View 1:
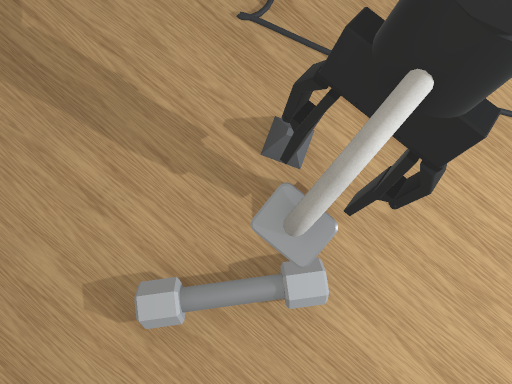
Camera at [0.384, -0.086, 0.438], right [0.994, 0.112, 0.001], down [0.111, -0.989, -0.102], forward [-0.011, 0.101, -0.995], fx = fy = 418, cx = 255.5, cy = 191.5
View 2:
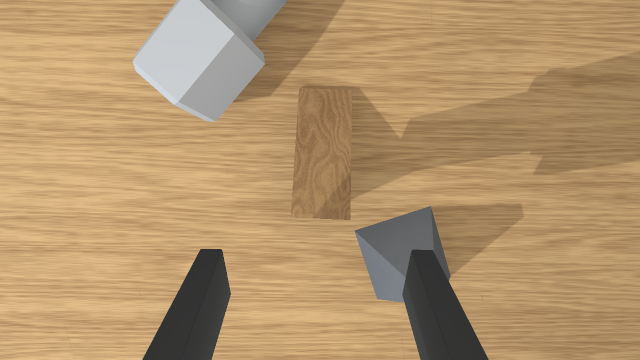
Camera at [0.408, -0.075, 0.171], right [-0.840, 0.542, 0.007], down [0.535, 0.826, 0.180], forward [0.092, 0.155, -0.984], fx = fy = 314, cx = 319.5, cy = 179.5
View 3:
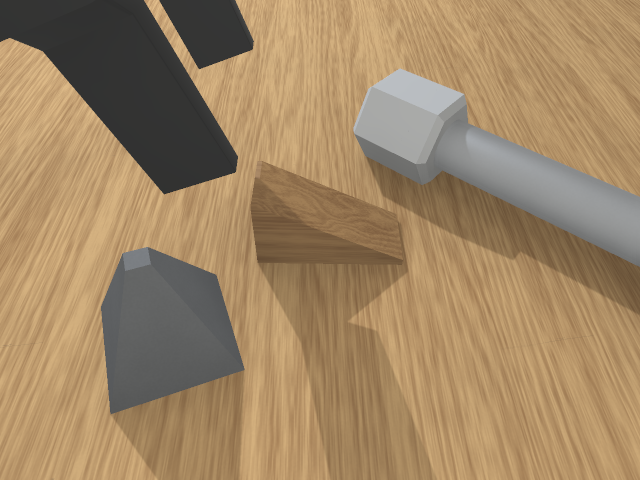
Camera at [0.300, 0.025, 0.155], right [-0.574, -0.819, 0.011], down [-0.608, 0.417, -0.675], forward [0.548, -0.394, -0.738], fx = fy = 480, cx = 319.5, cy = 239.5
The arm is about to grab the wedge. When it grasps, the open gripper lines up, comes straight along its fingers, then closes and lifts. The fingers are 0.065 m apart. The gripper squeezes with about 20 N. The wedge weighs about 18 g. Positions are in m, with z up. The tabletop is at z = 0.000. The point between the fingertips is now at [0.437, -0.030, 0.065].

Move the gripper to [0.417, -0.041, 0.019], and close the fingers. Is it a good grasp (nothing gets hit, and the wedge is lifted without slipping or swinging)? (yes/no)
yes

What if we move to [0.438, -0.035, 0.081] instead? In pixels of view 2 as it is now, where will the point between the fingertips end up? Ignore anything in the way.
[305, 285]

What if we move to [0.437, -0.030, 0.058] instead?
[316, 264]

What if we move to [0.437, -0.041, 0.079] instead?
[297, 266]

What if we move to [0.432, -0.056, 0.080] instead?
[282, 219]

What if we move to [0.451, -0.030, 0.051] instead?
[288, 274]

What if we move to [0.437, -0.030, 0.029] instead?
[317, 237]
